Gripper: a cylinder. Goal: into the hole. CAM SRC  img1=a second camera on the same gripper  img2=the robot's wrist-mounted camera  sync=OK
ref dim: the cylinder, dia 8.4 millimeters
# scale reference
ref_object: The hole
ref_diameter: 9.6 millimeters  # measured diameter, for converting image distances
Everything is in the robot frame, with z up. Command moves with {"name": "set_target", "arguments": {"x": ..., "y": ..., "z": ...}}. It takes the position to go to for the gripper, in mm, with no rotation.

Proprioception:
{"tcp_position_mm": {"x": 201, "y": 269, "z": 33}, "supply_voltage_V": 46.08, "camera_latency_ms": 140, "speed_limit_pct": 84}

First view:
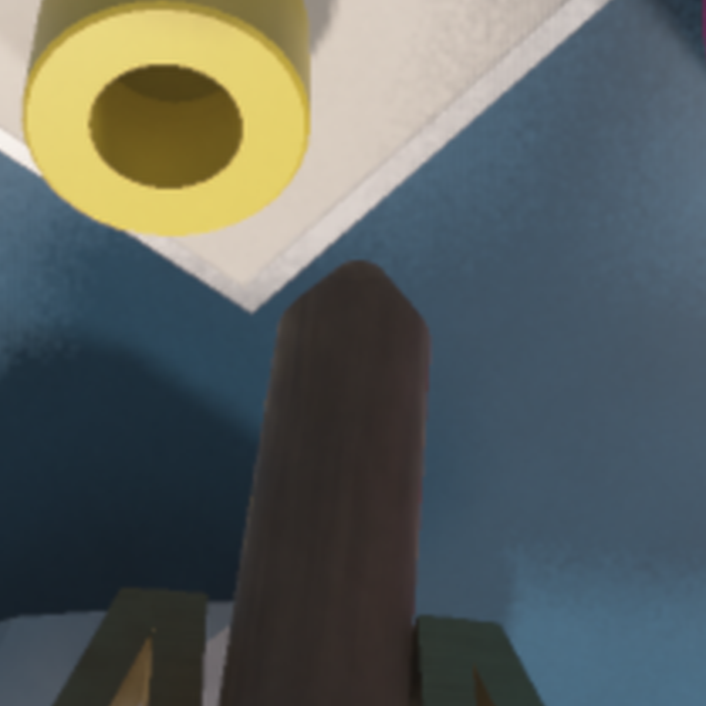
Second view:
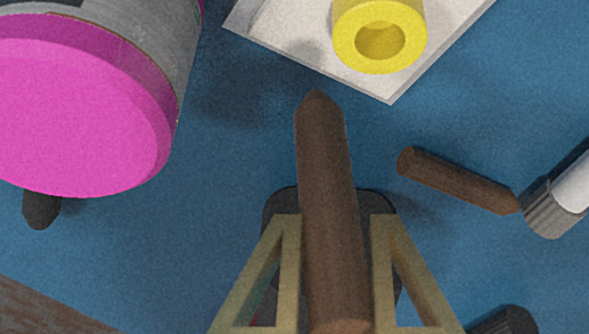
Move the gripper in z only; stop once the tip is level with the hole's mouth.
{"name": "set_target", "arguments": {"x": 201, "y": 269, "z": 19}}
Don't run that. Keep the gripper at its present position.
{"name": "set_target", "arguments": {"x": 201, "y": 269, "z": 33}}
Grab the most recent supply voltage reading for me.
46.08 V
